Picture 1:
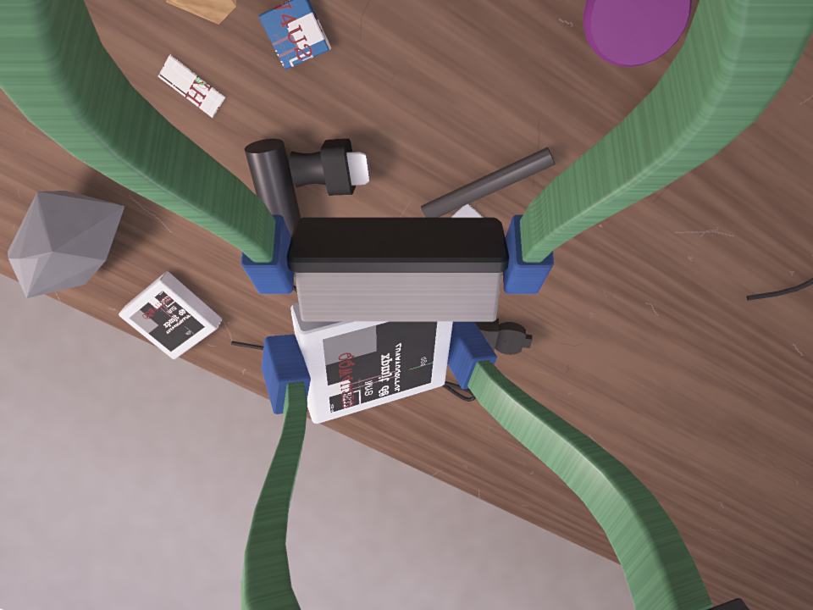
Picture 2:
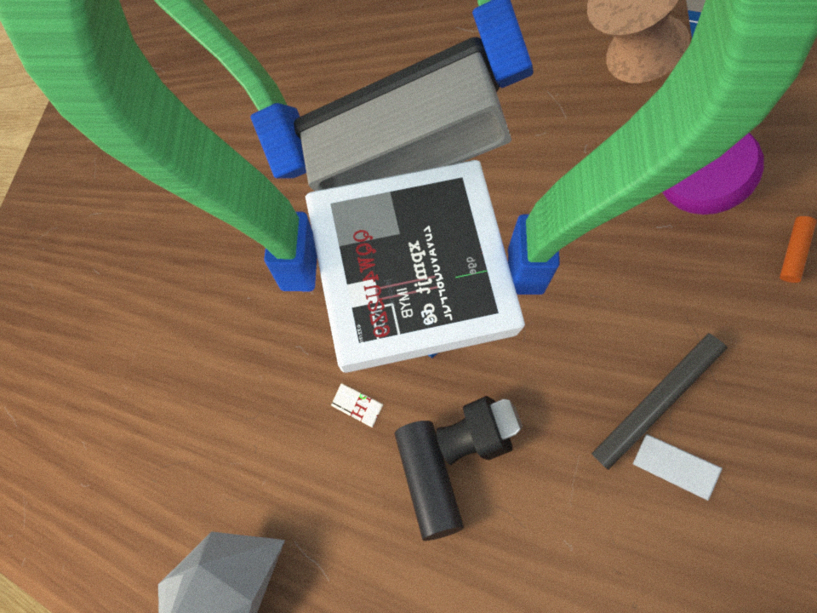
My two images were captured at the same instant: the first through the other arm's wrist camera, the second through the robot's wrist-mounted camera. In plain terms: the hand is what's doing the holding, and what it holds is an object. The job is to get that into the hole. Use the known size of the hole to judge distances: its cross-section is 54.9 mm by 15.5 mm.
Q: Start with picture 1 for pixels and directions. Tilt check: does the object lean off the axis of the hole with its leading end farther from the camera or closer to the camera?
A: Closer
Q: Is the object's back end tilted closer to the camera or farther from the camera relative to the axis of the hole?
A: Farther
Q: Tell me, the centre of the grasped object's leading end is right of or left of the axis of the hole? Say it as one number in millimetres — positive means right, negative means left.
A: -7.5
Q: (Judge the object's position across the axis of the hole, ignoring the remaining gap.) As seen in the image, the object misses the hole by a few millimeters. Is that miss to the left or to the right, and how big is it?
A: To the left, 7.5 mm
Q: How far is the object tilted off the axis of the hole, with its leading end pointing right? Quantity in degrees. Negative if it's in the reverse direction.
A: 1.5
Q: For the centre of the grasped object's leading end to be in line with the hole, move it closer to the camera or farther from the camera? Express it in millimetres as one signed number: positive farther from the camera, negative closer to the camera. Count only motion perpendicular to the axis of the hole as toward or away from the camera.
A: -4.3
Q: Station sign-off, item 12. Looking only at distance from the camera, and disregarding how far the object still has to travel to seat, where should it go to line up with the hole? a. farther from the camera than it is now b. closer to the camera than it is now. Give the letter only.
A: b
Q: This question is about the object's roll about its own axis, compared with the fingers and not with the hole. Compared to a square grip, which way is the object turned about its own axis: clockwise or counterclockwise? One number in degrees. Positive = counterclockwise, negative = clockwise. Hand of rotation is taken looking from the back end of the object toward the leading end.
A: -1.5
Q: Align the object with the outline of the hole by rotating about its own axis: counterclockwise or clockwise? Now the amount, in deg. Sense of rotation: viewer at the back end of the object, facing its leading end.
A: 21.0° counterclockwise
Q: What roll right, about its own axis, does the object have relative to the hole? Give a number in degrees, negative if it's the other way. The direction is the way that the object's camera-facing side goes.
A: 21.0
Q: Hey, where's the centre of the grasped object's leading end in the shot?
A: (375, 298)
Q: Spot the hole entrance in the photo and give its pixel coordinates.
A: (398, 300)
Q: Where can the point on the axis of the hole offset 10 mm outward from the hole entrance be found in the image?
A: (399, 324)
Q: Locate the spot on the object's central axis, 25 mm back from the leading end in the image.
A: (375, 346)
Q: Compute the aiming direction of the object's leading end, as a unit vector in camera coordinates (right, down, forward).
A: [0.03, -0.67, -0.74]
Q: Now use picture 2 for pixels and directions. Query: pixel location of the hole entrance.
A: (410, 162)
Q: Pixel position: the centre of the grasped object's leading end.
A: (393, 185)
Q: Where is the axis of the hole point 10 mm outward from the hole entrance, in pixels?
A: (416, 191)
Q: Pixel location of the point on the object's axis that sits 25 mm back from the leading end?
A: (411, 261)
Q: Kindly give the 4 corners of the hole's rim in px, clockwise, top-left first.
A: (316, 184), (491, 110), (504, 140), (340, 207)
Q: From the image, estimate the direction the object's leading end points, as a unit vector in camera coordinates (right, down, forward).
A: [-0.22, -0.94, 0.25]
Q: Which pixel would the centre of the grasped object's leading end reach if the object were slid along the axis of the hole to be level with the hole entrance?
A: (392, 178)
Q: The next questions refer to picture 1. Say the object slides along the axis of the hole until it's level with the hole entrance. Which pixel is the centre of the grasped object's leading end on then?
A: (375, 292)
